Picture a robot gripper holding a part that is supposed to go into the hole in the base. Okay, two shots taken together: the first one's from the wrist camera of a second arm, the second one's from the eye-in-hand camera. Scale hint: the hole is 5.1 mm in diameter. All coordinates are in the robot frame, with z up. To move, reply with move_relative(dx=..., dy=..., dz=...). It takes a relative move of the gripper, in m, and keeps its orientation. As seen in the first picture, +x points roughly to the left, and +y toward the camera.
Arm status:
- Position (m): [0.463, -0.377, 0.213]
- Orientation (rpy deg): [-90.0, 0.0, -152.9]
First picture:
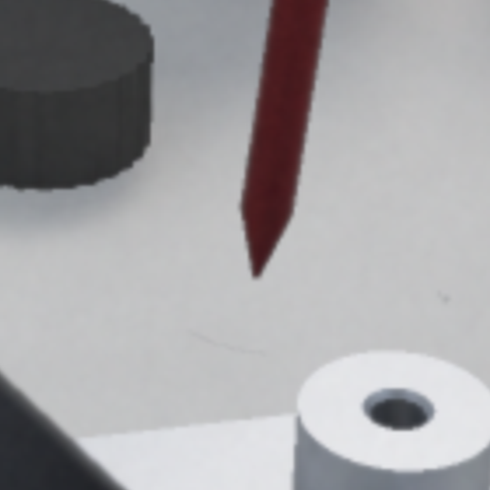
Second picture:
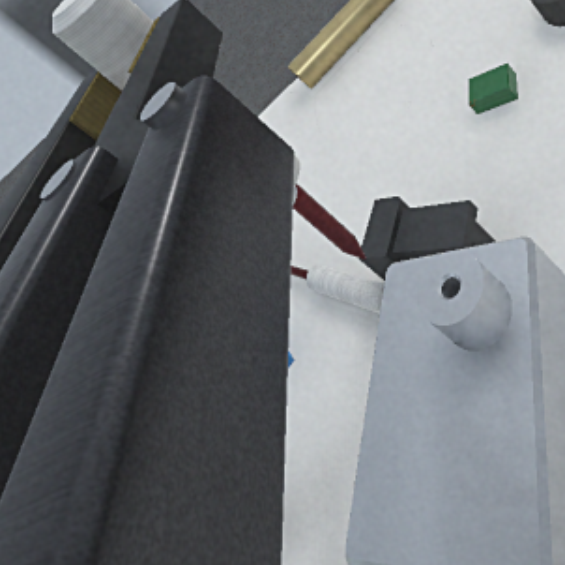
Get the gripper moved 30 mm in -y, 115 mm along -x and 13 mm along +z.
move_relative(dx=-0.115, dy=-0.030, dz=0.013)
